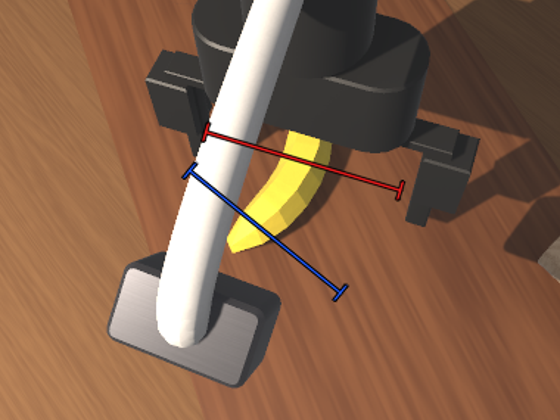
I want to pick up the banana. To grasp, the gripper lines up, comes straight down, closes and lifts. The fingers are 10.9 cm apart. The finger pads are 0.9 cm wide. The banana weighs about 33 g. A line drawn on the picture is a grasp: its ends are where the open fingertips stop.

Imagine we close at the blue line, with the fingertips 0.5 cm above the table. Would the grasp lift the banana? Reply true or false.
true
